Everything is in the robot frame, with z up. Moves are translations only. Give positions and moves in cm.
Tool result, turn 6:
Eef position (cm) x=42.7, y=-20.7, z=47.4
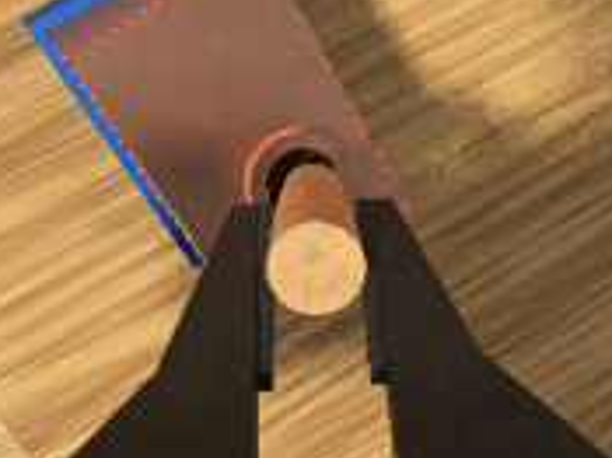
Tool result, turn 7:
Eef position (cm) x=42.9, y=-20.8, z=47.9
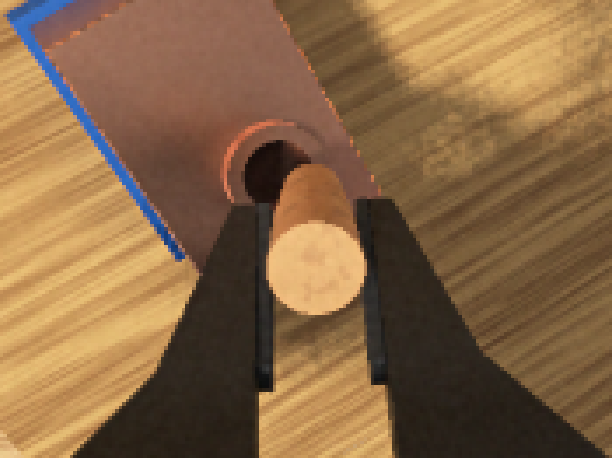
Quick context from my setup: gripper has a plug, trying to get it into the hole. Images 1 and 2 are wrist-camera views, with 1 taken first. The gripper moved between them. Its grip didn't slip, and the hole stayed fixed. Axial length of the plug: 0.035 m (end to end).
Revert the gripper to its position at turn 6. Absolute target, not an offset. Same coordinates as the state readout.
x=42.7, y=-20.7, z=47.4
